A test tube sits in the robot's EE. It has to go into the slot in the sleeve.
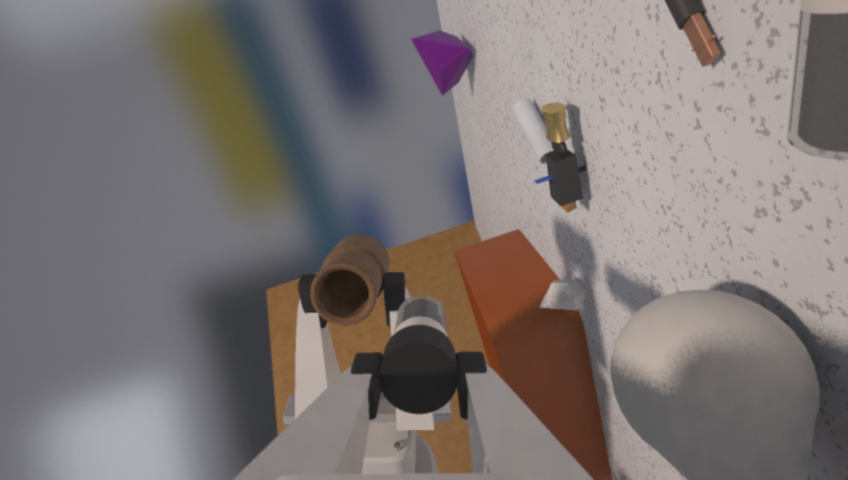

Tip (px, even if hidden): (421, 317)
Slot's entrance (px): (343, 295)
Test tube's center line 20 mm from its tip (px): (420, 338)
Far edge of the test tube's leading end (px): (416, 337)
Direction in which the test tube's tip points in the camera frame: [0.01, -0.23, 0.97]
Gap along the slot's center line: 0.001 m
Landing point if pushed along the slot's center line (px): (421, 316)
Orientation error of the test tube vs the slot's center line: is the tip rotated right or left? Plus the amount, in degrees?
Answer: 0°
